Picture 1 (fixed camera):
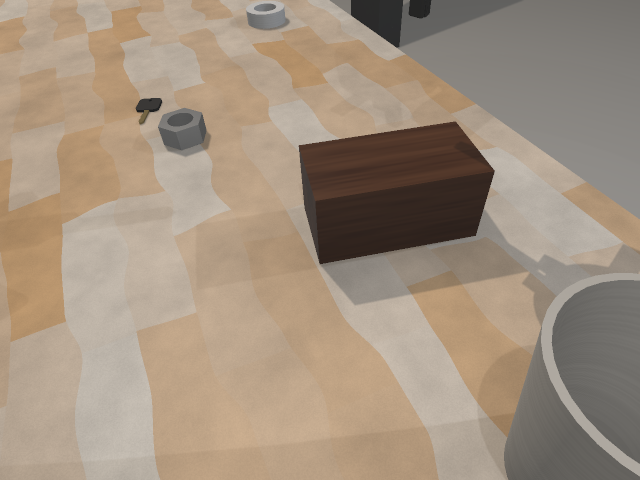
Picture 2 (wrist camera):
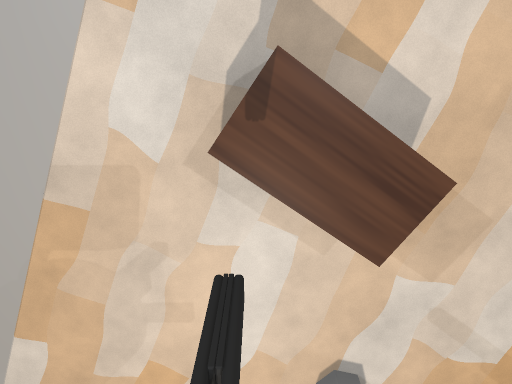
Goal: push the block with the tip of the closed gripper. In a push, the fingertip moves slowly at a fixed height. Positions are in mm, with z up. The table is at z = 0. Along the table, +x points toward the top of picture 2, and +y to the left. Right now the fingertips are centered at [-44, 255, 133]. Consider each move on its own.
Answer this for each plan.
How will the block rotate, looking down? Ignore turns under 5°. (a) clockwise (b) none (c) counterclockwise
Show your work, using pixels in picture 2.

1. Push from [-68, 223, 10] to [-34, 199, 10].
Center of mass: [322, 156]
Path: [287, 214] to [323, 167]
Looking along the push, its line passes 11 mm right of the center of mass.
Pushing on the right turns it counterclockwise.
Answer: c

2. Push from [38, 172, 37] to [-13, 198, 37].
Center of mass: [322, 156]
Path: [393, 51] to [337, 144]
Looking along the push, its line passes 2 mm left of the center of mass.
That leaves almost no lever to turn it.
Answer: b
